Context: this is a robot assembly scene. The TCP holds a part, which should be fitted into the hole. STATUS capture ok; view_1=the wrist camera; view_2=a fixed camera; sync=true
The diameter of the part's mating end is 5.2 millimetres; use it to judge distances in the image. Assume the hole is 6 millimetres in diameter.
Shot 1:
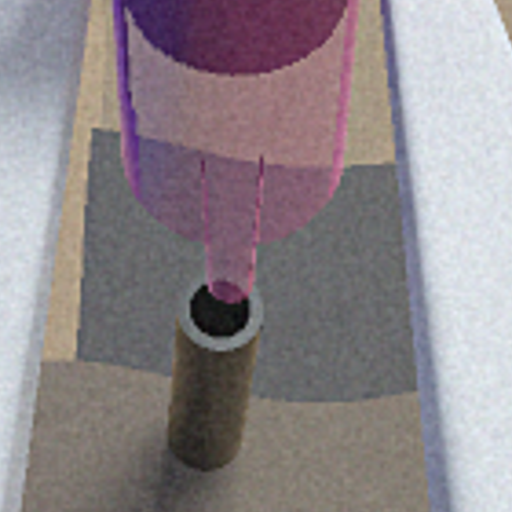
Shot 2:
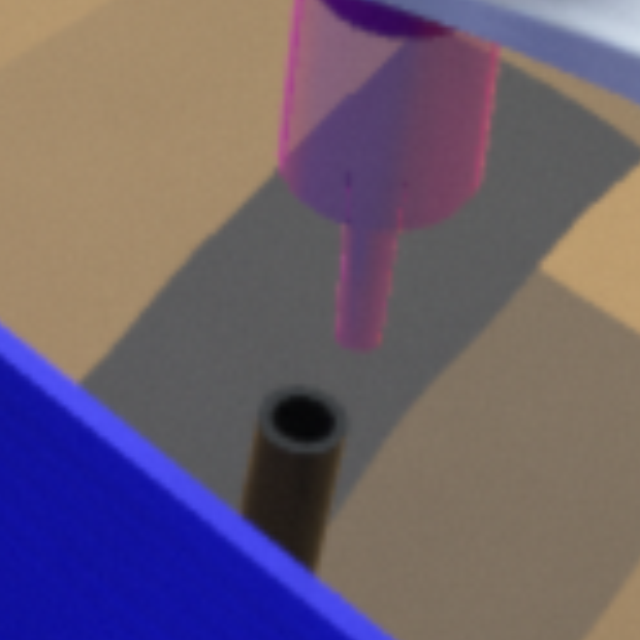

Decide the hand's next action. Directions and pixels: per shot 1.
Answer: Tilt the part's rear end 3 degrees to the right and 2 degrees nearer to the camera, pivoting on its bottom. Shift the part 0.6 mm to the left and 3.6 mm further from the camera. Then guide it straight in.
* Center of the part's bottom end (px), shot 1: [230, 281]
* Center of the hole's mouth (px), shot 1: [220, 308]
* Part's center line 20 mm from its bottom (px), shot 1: [232, 164]
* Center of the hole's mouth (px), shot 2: [303, 419]
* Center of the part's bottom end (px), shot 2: [358, 335]
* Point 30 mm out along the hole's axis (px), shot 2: [350, 188]
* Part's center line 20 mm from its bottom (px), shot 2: [377, 179]
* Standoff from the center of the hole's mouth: 13.7 mm
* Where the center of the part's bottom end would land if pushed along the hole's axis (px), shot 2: [336, 438]
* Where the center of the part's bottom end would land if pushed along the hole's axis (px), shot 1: [222, 345]
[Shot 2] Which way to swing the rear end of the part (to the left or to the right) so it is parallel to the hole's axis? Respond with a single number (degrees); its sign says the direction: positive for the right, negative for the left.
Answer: 3
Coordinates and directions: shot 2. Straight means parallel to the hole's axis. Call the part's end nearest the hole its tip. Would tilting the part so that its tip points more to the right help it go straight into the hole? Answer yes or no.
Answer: no
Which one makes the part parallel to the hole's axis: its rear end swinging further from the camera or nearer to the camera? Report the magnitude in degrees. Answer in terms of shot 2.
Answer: 1 degree further
